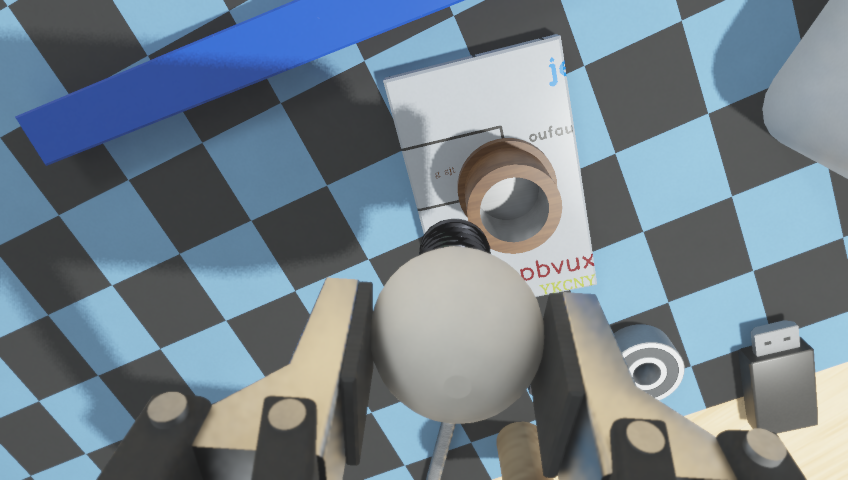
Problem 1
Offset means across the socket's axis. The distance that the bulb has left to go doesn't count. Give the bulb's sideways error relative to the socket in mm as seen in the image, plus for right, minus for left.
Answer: -16.5 mm
